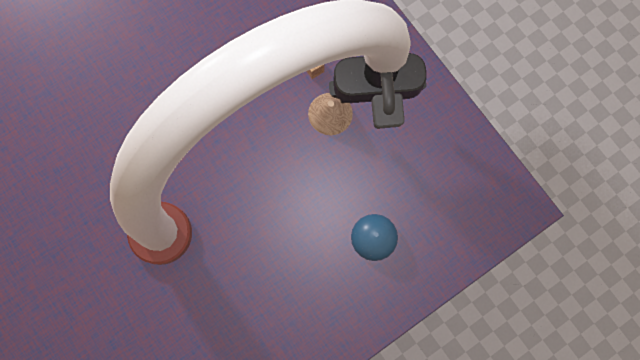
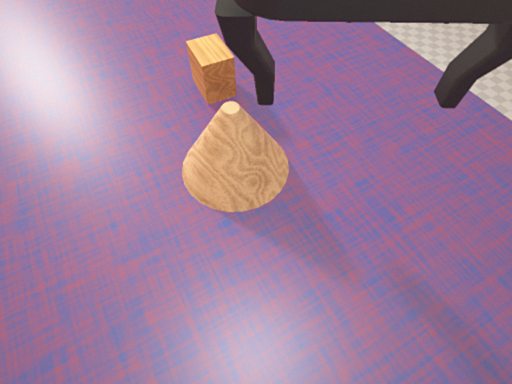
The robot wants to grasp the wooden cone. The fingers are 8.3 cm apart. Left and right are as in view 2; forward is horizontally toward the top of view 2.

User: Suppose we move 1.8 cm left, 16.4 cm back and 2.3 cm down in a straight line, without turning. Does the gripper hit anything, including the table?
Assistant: No.
